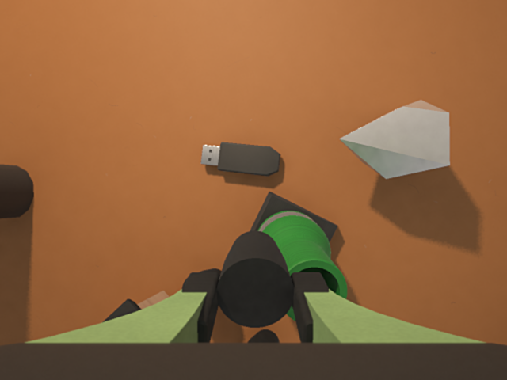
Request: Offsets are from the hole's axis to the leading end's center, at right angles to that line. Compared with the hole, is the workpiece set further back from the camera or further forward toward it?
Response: Further forward
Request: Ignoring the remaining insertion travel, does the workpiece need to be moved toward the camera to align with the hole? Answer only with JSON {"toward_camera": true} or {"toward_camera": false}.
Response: {"toward_camera": false}
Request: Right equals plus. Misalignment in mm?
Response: -14.7 mm
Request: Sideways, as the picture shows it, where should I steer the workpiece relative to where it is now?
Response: Further right
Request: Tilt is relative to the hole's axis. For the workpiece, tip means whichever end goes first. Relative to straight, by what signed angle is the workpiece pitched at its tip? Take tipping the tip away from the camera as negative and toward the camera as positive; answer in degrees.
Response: +6°
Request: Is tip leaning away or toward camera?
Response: toward
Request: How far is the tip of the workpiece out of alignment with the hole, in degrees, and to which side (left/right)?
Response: 4 degrees, right
